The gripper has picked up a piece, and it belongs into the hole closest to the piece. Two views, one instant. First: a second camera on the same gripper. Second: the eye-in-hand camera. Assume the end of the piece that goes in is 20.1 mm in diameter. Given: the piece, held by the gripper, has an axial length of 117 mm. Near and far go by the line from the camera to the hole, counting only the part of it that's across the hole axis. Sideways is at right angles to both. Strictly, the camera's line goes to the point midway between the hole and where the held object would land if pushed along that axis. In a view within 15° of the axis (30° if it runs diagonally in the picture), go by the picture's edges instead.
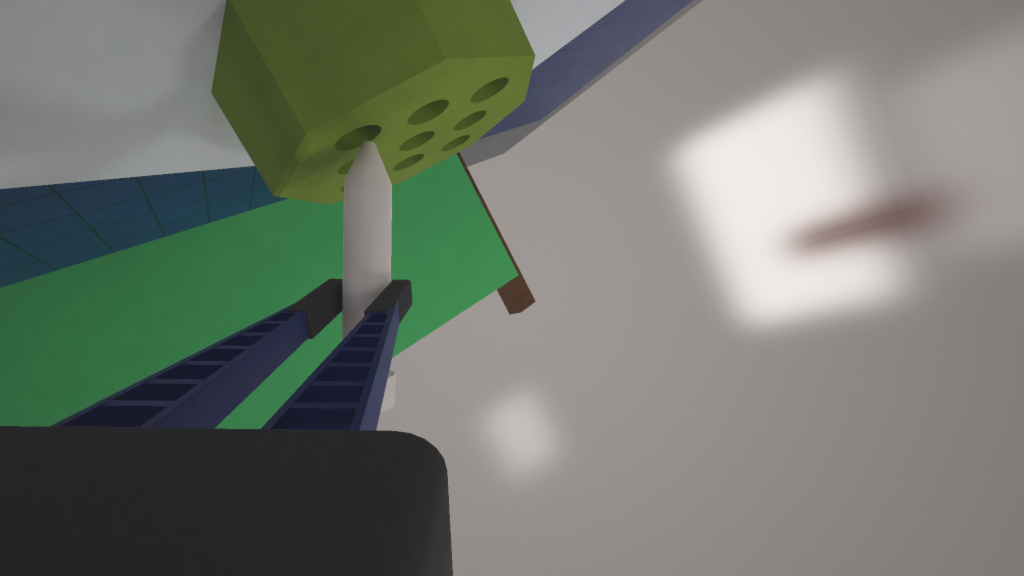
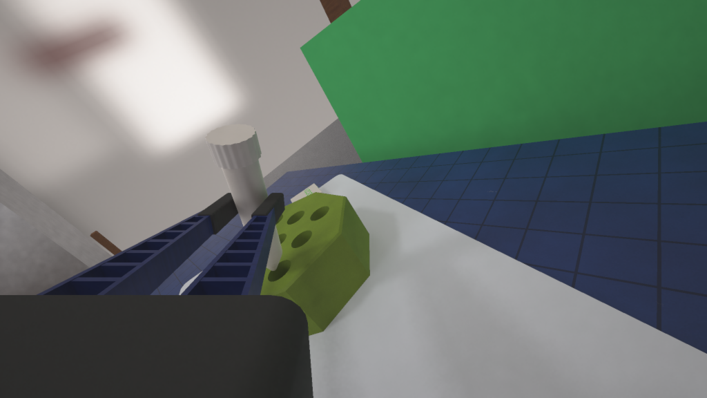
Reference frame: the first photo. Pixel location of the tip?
[369, 143]
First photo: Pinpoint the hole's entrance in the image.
[358, 138]
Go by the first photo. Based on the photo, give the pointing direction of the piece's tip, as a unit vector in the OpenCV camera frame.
[0.01, -1.00, 0.00]
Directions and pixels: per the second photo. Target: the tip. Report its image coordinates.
[273, 268]
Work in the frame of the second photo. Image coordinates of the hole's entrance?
[279, 270]
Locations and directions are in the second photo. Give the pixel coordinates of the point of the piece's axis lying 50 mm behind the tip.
[259, 224]
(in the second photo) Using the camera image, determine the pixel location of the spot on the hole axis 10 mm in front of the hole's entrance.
[272, 262]
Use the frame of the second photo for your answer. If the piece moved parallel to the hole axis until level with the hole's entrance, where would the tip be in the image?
[276, 271]
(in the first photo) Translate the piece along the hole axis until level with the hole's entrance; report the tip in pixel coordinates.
[364, 135]
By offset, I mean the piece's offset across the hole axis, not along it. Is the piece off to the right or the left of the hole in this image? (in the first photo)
The right
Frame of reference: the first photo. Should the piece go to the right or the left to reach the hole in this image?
The left
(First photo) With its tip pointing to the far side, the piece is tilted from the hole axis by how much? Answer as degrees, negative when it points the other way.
4
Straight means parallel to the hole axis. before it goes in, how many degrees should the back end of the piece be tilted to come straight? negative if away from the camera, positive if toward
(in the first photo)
-4°
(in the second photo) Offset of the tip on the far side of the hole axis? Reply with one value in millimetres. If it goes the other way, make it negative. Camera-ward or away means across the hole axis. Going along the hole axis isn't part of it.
2.2
